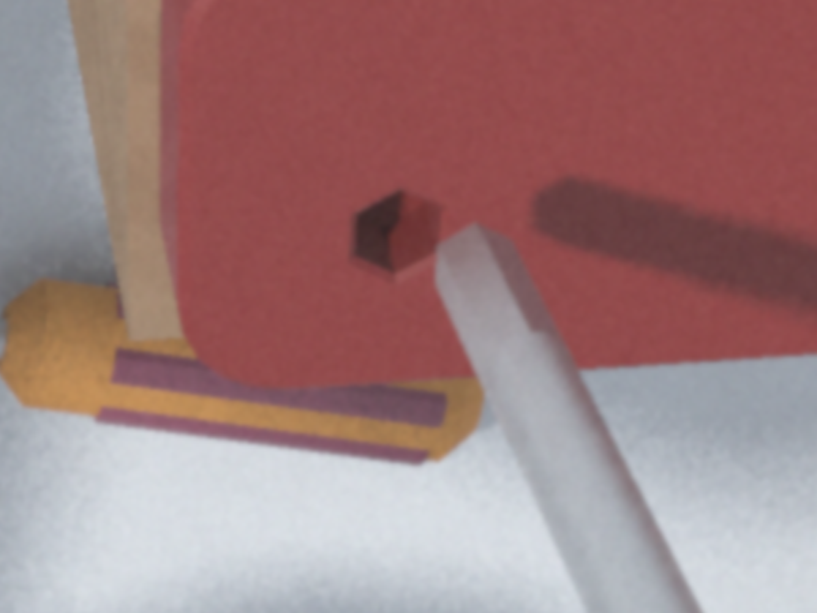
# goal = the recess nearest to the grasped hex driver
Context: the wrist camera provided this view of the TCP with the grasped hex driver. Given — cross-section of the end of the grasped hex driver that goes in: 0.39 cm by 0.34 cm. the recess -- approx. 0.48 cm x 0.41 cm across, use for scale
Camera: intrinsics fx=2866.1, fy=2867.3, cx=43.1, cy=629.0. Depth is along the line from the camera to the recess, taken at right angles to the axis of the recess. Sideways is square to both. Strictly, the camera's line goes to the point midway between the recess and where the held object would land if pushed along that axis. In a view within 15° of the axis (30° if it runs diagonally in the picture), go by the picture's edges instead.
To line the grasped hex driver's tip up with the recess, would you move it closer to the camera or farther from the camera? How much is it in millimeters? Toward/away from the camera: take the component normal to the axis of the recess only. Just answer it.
Farther, 3 mm
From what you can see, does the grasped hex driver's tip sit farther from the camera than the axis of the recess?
No
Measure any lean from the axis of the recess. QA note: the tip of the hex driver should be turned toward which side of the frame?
Right
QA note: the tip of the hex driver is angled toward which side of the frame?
Left
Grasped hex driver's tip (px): (471, 258)
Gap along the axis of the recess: 8 mm
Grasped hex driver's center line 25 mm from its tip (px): (624, 573)
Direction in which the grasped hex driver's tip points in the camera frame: [-0.11, -0.58, 0.80]
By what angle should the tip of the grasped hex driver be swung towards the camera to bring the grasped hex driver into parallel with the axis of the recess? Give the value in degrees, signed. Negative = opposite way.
3
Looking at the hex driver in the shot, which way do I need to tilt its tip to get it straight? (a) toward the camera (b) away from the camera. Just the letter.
a
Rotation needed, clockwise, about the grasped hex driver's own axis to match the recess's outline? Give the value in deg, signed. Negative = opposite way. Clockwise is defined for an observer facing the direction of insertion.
0
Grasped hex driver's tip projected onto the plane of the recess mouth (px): (437, 163)
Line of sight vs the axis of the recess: 34 degrees
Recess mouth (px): (399, 236)
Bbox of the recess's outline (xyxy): [355, 195, 443, 276]
